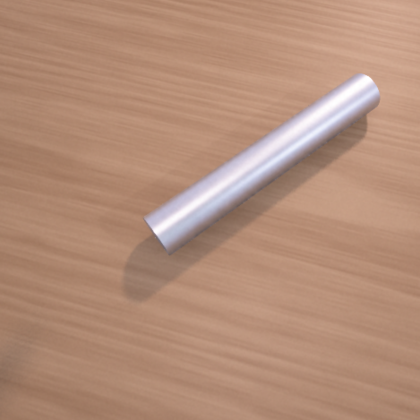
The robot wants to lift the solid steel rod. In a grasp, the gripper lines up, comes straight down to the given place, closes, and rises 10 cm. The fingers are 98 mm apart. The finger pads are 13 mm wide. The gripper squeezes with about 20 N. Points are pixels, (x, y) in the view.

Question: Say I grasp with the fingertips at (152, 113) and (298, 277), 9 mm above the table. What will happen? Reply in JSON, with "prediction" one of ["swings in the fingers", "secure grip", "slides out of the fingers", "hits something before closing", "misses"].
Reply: {"prediction": "secure grip"}
